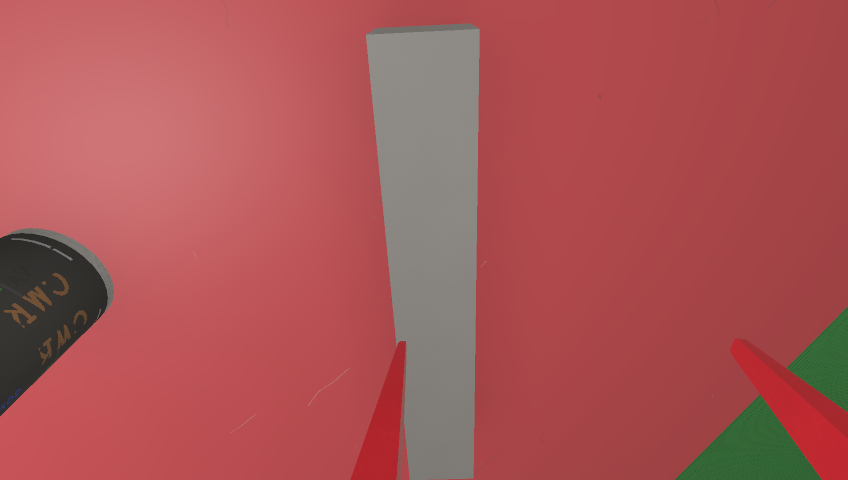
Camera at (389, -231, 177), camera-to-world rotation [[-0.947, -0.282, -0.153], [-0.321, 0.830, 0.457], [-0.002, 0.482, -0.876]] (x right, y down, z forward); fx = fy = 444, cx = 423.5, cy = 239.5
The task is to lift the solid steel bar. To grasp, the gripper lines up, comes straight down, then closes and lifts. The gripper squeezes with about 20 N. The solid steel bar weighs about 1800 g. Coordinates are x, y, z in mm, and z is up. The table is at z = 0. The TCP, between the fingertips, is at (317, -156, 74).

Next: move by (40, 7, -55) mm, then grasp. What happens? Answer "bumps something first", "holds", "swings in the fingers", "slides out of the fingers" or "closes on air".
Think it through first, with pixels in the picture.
Open fingertips: (312, 242) and (556, 240)
Their height above the table: 19 mm
Way in: clear.
The fingers overlap it by 12 mm from their tips.
Width at the pads: 33 mm
Once gripped, the pads press on it head-on.
Weight: about 1800 g
Center of mass: (434, 296), 30 mm horizontally from the middle of where it's gripped
That's more twist than the pads can resist.
Answer: swings in the fingers

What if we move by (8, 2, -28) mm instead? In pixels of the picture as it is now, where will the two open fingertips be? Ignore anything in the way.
(385, 293) and (662, 290)
